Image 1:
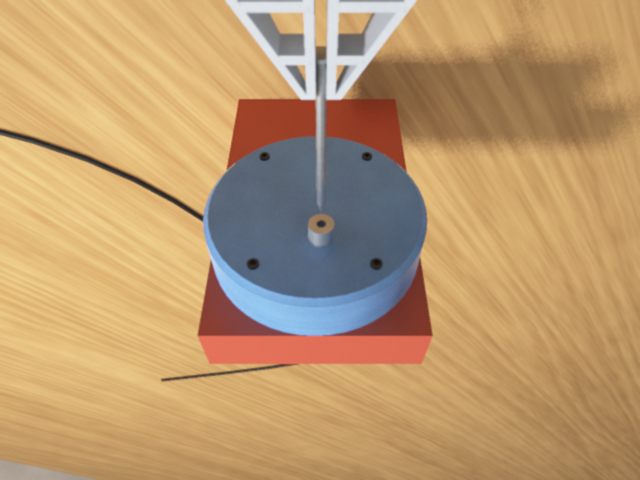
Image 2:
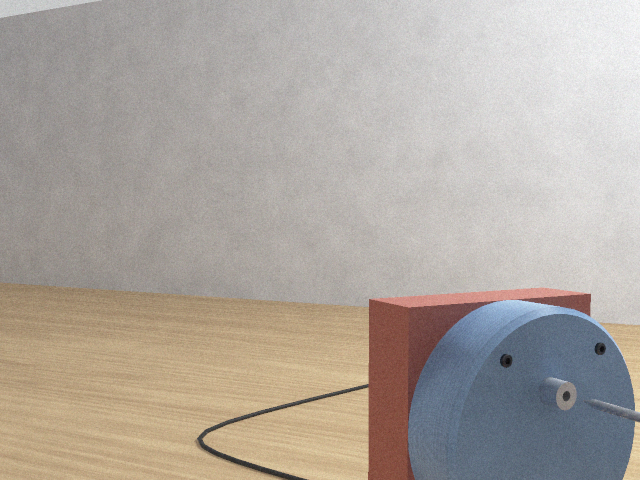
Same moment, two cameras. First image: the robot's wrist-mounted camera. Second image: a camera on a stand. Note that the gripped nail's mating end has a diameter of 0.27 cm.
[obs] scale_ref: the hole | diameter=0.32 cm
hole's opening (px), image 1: (321, 223)
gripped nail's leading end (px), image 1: (321, 211)
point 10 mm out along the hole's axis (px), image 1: (321, 203)
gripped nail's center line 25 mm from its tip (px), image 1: (321, 152)
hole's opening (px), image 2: (566, 396)
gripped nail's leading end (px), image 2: (583, 400)
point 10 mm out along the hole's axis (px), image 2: (593, 404)
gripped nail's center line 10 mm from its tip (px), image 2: (611, 409)
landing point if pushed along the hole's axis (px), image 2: (566, 395)
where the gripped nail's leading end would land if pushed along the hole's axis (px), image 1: (321, 224)
